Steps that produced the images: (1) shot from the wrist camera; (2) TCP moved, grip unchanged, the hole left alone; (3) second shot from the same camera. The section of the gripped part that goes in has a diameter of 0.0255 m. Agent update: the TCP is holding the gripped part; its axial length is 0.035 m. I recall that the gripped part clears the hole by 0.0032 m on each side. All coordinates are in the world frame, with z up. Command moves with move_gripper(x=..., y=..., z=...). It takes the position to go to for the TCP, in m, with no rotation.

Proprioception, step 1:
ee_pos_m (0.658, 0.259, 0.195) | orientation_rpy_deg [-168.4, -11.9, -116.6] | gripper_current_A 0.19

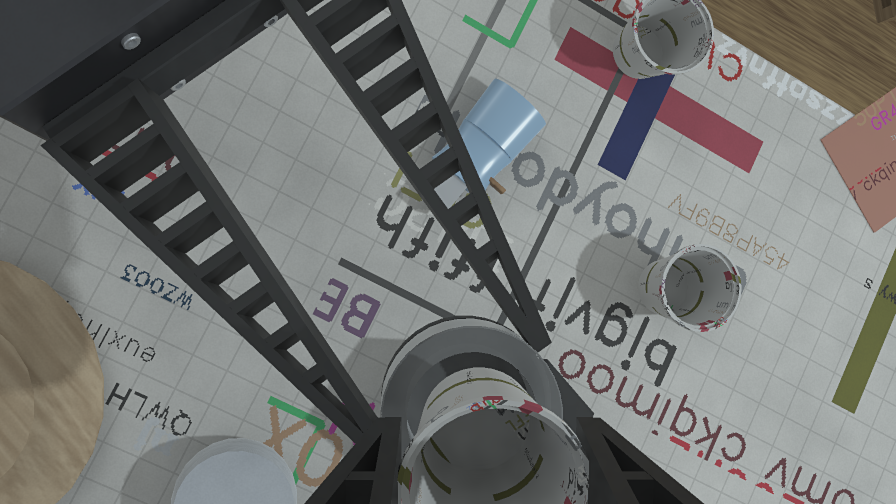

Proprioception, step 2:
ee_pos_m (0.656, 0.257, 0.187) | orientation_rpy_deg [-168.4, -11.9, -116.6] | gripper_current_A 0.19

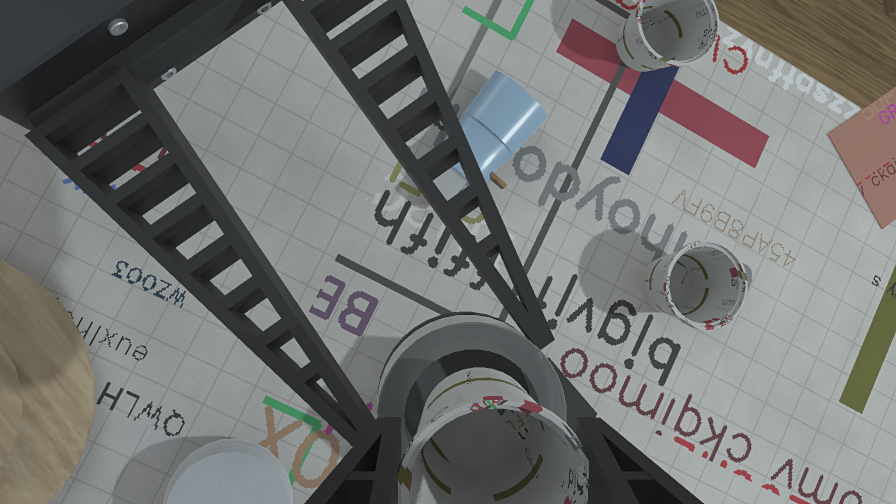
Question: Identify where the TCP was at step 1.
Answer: (0.658, 0.259, 0.195)
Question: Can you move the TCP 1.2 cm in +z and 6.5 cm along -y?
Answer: move_gripper(x=0.656, y=0.192, z=0.199)
